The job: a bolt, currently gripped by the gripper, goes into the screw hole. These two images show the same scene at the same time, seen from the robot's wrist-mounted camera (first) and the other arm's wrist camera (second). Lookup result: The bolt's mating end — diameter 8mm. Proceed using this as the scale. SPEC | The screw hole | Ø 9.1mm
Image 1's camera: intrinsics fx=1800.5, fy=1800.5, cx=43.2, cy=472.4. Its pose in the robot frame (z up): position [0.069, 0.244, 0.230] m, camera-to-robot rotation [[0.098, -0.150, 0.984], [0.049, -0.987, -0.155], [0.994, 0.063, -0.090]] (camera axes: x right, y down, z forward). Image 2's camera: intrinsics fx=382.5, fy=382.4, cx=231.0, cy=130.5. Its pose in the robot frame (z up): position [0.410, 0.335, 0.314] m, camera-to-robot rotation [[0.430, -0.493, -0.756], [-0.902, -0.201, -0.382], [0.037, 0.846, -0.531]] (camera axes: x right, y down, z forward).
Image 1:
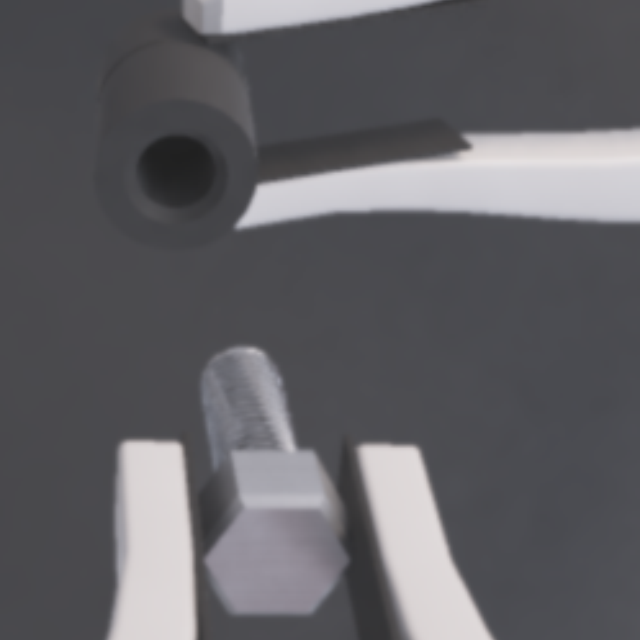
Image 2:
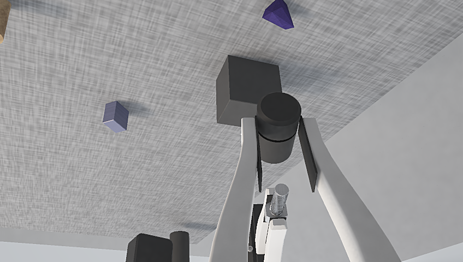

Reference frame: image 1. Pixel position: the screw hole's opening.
(176, 176)

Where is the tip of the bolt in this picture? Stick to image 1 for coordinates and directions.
(239, 380)

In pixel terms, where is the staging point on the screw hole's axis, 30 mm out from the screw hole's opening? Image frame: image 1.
(182, 302)

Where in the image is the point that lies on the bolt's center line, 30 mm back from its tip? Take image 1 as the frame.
(274, 550)

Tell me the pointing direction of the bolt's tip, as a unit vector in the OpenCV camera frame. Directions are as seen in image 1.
[-0.01, -0.53, 0.85]

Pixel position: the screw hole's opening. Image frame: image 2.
(272, 147)

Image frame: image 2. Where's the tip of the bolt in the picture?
(281, 189)

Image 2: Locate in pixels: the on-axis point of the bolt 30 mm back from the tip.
(275, 214)

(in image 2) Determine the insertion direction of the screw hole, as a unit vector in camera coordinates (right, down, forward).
[0.01, -0.59, -0.81]

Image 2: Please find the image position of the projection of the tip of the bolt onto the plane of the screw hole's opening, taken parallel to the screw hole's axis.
(289, 157)

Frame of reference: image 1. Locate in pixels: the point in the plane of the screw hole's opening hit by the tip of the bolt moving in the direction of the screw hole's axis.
(225, 236)

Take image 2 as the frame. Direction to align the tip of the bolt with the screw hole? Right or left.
left

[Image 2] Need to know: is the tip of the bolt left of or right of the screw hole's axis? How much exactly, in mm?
right, 8.8 mm

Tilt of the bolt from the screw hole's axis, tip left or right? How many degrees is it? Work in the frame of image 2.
right, 1°

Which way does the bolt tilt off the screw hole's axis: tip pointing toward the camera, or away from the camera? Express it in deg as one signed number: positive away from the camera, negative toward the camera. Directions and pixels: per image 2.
3

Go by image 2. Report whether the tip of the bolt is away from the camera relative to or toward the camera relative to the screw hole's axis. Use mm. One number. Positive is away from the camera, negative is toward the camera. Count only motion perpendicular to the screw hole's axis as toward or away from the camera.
-3.8

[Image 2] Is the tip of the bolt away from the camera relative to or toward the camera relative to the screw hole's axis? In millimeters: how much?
toward, 3.8 mm

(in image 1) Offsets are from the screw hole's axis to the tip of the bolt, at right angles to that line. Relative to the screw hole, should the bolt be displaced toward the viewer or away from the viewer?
Toward the viewer

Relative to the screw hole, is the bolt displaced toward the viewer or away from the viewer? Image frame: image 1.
Away from the viewer
